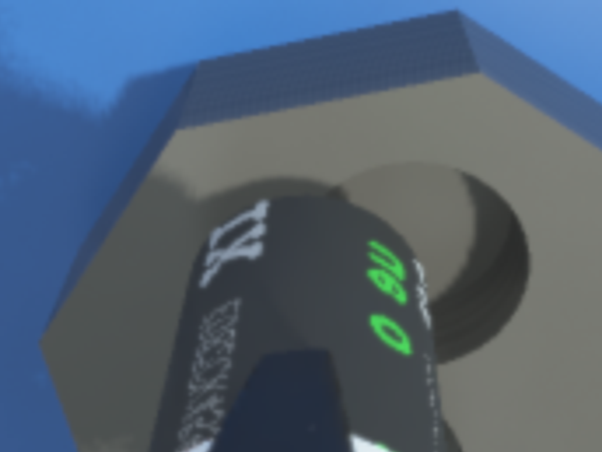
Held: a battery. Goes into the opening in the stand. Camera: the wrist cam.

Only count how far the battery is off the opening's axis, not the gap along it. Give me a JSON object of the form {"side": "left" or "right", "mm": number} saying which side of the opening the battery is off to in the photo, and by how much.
{"side": "left", "mm": 14.6}
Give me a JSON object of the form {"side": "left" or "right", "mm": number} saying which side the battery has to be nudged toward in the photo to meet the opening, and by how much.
{"side": "right", "mm": 14.6}
